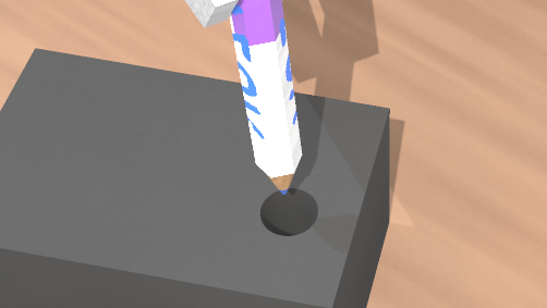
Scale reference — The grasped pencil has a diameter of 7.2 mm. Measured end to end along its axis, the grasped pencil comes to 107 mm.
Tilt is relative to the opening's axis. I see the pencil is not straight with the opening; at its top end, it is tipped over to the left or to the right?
It is tipped to the left.
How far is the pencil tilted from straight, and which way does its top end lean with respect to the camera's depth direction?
2 degrees, top end toward the camera
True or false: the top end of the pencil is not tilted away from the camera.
True
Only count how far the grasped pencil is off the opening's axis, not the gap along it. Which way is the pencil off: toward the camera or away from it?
Toward the camera, 0.8 mm.
